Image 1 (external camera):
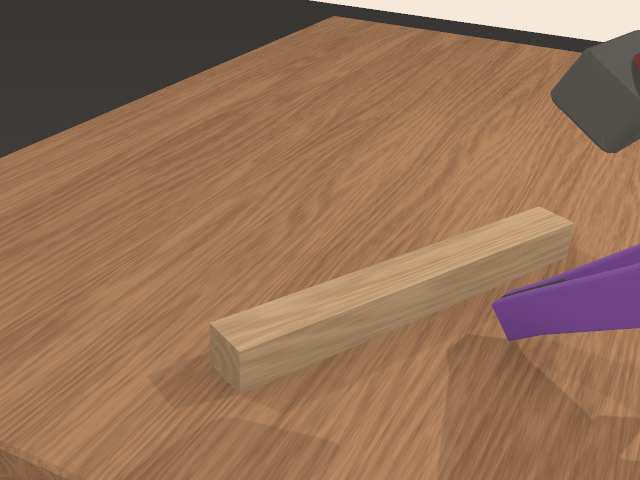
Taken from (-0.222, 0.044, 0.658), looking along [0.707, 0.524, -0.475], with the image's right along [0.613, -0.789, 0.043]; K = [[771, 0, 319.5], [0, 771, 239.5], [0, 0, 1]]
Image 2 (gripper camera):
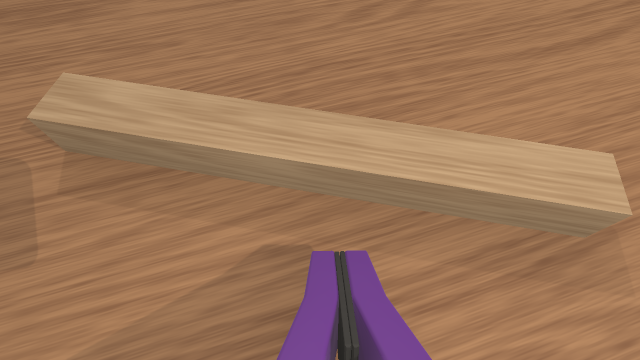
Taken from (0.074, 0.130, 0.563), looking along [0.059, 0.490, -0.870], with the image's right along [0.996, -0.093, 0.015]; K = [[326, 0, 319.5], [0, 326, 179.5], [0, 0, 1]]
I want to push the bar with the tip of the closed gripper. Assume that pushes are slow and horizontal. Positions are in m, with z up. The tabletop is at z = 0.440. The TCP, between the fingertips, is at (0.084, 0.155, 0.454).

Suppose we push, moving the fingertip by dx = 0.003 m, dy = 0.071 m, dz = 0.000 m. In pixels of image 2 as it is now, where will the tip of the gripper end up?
(325, 112)

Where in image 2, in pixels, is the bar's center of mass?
(314, 152)

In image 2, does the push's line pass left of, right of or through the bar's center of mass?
Right of it

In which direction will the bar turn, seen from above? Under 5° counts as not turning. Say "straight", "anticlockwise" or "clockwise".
anticlockwise
